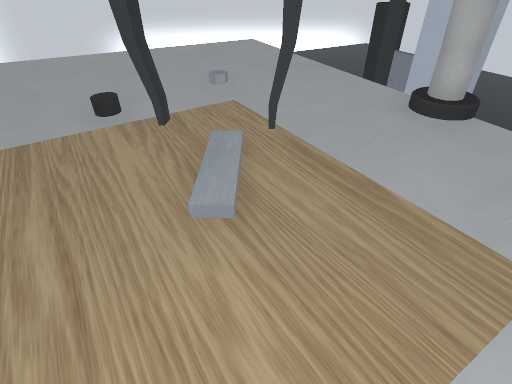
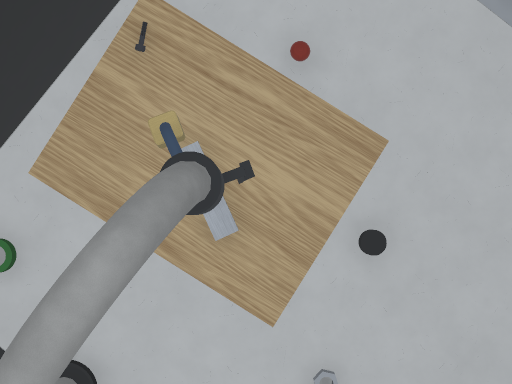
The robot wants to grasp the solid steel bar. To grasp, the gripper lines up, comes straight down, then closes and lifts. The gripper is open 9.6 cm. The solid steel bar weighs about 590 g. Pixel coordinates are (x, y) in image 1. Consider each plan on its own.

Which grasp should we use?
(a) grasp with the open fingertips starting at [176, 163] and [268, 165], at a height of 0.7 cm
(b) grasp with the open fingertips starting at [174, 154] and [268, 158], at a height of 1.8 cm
(a)

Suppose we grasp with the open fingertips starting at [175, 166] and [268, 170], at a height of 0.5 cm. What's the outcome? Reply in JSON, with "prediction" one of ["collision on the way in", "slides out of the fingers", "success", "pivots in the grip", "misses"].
{"prediction": "success"}

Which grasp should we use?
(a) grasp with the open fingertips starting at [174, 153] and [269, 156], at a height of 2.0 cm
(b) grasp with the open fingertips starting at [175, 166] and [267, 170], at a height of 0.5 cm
(b)
